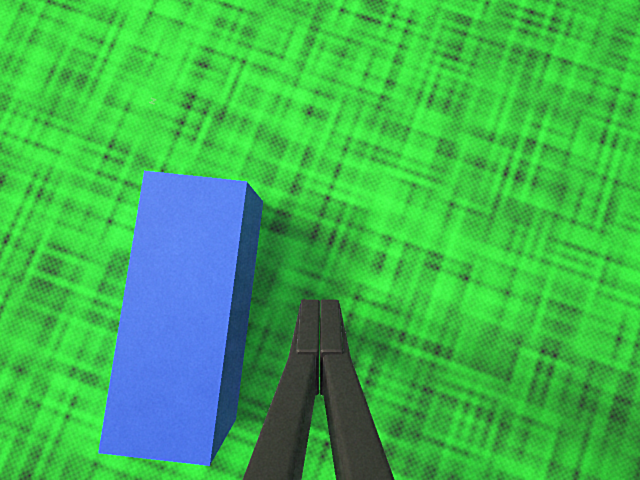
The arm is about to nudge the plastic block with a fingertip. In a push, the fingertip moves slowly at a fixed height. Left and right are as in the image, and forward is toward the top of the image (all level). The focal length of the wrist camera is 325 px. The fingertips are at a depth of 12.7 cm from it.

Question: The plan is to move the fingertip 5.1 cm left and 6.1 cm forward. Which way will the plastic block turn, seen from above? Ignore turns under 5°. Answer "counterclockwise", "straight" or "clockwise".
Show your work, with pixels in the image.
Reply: The push goes from (319, 319) to (194, 167).
In the image, it goes mostly up.
The center of mass is at (194, 306).
The push's line passes right of the center of mass.
Pushing up, right of the center of mass, turns it counterclockwise.
Answer: counterclockwise

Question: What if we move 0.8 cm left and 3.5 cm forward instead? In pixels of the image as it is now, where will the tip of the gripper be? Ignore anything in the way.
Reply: (300, 229)

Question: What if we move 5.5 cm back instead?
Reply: (319, 468)

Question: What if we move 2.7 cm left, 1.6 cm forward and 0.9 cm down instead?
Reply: (257, 278)
